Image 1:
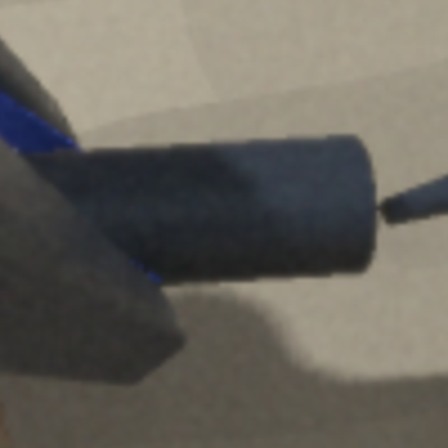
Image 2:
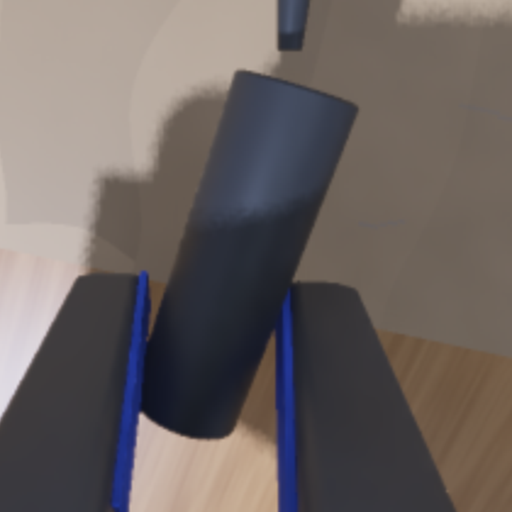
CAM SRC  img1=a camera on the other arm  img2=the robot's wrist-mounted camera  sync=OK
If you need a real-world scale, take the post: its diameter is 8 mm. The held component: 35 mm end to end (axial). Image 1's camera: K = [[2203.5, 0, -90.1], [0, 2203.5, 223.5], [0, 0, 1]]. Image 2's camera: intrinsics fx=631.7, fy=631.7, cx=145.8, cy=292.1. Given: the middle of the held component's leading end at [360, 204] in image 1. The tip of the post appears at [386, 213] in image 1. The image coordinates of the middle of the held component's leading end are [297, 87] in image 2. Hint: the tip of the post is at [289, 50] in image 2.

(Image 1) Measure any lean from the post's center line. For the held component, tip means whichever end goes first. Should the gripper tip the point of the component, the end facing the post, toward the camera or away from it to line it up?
Away from it
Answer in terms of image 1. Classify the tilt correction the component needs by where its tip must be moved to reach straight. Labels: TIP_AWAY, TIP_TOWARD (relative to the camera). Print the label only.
TIP_AWAY
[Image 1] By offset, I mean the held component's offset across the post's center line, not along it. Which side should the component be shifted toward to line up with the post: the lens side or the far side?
the far side
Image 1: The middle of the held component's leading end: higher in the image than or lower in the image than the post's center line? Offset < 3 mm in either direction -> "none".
none
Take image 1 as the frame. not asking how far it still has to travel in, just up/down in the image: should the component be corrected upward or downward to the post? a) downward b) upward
a
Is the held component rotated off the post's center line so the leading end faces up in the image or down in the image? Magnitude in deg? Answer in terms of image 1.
Down, 13.0°
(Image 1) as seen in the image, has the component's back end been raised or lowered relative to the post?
it's been raised.
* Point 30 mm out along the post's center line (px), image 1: [63, 309]
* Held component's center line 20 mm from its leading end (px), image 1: [124, 218]
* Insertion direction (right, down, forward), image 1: [0.94, -0.27, 0.21]
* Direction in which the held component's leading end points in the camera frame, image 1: [1.00, -0.06, 0.04]
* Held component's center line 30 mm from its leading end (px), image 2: [197, 369]
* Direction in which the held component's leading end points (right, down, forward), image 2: [0.28, -0.91, -0.32]
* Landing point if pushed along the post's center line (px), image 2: [300, 48]
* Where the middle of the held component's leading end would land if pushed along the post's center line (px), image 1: [395, 193]
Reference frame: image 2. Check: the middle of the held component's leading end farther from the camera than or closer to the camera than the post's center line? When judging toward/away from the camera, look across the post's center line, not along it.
Closer
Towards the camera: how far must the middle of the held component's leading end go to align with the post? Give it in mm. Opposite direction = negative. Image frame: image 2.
-3.1
